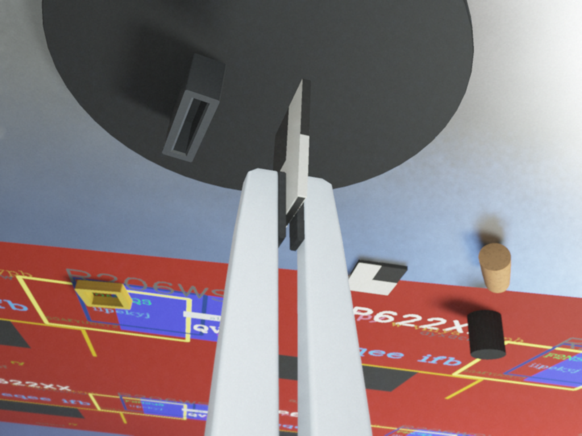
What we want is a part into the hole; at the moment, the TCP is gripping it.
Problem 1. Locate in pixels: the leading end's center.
(291, 109)
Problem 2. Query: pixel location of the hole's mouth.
(188, 129)
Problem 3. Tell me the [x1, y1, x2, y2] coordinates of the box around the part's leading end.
[275, 77, 310, 136]
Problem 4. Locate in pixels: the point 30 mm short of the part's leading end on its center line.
(286, 213)
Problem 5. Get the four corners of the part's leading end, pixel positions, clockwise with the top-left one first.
(302, 77), (310, 79), (282, 136), (275, 135)
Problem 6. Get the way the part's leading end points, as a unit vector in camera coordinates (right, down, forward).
[0.04, -0.88, 0.47]
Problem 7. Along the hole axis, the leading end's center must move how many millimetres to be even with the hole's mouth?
7 mm
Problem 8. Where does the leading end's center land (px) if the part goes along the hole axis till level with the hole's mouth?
(293, 89)
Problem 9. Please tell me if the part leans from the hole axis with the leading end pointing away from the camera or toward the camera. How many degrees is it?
toward, 3°
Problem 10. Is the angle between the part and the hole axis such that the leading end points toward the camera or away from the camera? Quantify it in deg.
toward, 3°
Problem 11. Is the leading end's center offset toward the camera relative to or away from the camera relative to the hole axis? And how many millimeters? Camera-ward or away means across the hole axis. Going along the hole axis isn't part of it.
toward, 24 mm
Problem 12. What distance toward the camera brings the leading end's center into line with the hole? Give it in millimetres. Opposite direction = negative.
-24
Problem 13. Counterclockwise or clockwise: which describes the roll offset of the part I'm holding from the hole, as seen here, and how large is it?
Counterclockwise, 6°.
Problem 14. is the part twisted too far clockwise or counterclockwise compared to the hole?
counterclockwise
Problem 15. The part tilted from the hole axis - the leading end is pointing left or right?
left
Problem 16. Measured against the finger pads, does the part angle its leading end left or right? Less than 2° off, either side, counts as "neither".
right
